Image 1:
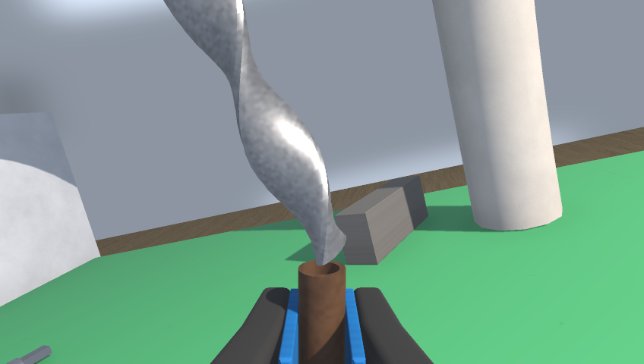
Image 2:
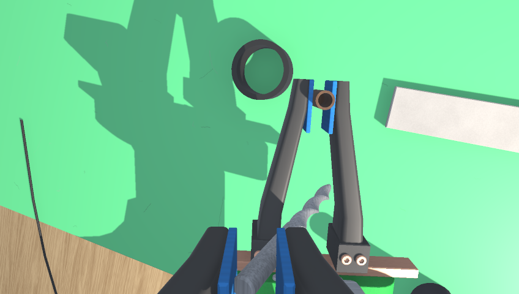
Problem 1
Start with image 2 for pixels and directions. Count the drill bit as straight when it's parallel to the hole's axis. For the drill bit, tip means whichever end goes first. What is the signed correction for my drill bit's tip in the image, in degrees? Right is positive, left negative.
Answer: -26°

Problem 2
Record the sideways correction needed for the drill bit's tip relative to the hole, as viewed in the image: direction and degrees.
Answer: Left, 26°

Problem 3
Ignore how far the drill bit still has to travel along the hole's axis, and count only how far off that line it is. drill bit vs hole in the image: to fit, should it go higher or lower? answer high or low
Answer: high

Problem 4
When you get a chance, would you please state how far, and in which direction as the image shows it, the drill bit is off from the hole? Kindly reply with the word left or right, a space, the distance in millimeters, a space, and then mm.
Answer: left 1.0 mm

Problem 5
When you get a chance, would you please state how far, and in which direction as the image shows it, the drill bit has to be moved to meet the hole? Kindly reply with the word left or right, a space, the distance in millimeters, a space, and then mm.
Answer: right 1.0 mm

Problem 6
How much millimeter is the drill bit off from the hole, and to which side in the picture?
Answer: 1.0 mm to the left
